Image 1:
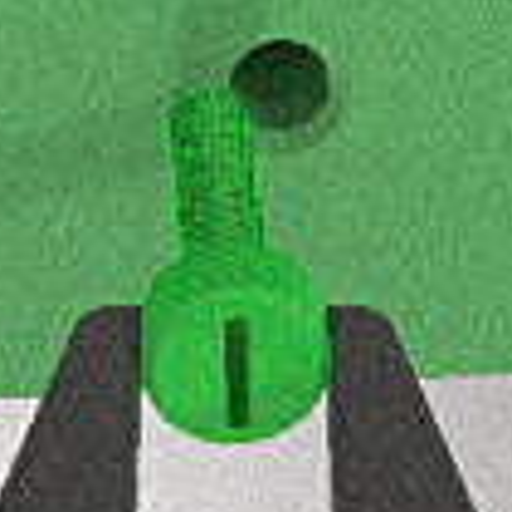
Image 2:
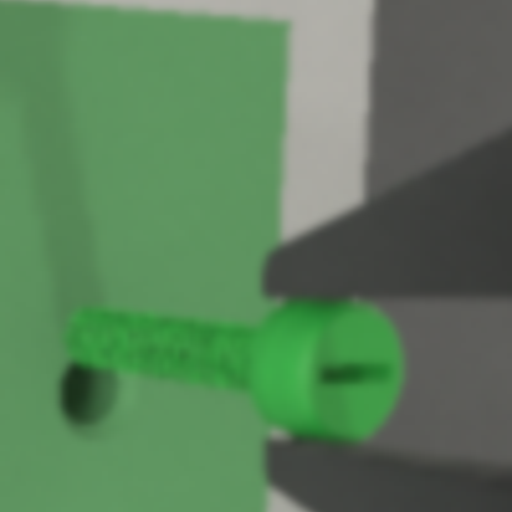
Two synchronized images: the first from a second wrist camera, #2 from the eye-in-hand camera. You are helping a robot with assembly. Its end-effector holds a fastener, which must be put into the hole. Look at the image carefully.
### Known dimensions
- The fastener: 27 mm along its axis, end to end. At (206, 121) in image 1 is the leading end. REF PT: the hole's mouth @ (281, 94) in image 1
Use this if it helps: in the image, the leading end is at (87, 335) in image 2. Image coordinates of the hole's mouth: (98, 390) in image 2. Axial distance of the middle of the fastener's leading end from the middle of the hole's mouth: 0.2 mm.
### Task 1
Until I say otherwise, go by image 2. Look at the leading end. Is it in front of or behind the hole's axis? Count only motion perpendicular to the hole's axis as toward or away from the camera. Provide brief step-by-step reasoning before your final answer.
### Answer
Image 2: leading end at (87, 335), hole at (98, 390)
Image 1: leading end at (206, 121), hole at (281, 94)
Let g be the gap along the axis, d the offset away from image 2's camera, and s the offset downward in image 2
s ≈ -4.3 mm
In image 2 it looks -1.7 mm out along the axis: 0.66 g + 0.75 d + 0.02 s = -1.7
In image 1 it looks 0.7 mm out along the axis: 0.47 g - 0.83 d + 0.3 s = 0.7
Solving: g = 0.2 mm, d = -2.3 mm
=> in front
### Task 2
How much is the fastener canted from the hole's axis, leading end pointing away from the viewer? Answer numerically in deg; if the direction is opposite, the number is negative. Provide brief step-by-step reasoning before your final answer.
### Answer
Leading end at (87, 335)
20 mm back along its center line: (277, 362)
If it were straight, that would be at (277, 363)
The difference has a component of 0.1 px toward the viewer
At about 10.53 px/mm, that's 0.1 / 10.53 = 0.0 mm
Its back end leans asin(0.0 / 20) = 0° that way
=> 0
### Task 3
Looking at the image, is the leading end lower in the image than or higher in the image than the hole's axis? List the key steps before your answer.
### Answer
Leading end at (87, 335), hole at (98, 390)
Gap along the axis ≈ 0.2 mm
Pushed straight in, it lands at (86, 335)
Its miss has a component of 52.0 px toward the top of the picture
Scale that way ≈ 12.23 px/mm
Offset = 52.0 / 12.23 = 4.3 mm
=> higher
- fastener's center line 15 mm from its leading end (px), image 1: (222, 250)
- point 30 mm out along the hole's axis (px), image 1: (338, 379)
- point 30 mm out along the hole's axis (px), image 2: (409, 450)
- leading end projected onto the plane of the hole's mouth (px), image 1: (206, 119)
